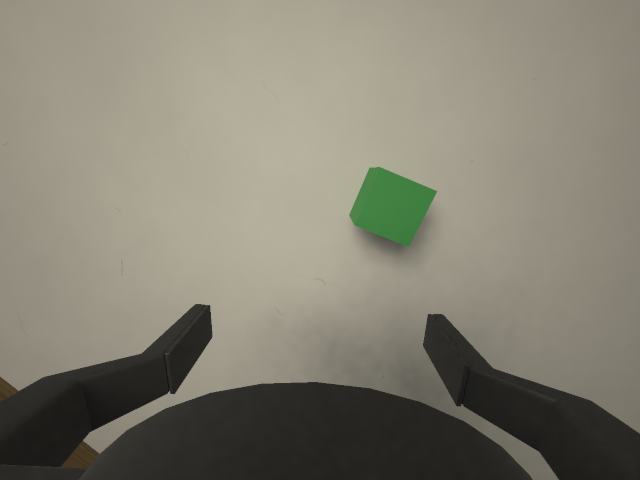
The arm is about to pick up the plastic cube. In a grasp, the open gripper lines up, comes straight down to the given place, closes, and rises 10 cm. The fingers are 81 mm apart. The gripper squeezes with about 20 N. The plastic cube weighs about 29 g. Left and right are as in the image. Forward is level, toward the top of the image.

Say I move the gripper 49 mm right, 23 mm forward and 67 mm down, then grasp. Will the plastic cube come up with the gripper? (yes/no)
yes

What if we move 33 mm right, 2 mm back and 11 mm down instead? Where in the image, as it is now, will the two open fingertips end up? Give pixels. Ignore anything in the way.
[300, 311] and [492, 319]
